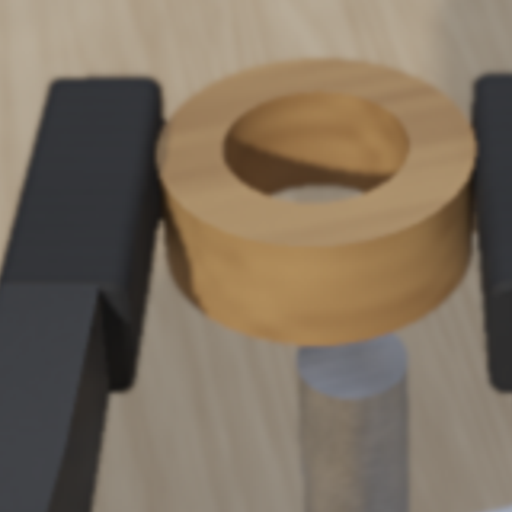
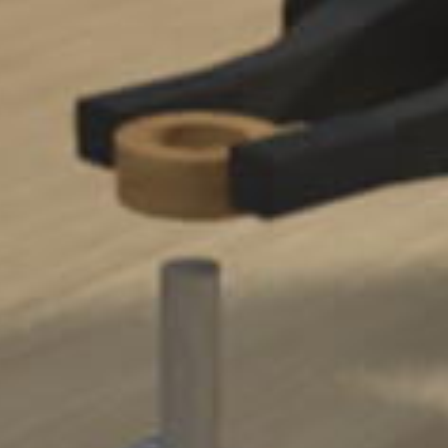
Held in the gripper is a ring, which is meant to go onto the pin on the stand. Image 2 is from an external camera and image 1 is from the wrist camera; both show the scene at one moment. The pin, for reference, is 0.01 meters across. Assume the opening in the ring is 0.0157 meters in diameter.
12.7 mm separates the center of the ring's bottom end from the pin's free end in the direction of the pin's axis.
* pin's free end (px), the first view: (351,358)
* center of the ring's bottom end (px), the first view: (319,242)
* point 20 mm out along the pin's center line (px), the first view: (346,176)
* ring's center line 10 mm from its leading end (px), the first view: (315,147)
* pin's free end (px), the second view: (190,266)
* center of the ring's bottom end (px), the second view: (198,196)
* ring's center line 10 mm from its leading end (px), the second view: (198,137)
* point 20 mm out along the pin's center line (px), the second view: (190,149)
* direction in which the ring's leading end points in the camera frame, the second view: [-0.01, 0.96, 0.29]
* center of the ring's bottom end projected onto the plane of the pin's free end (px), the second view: (198,271)
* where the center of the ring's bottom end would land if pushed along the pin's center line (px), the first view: (323,355)
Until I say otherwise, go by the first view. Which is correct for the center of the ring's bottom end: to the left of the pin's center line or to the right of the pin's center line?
left
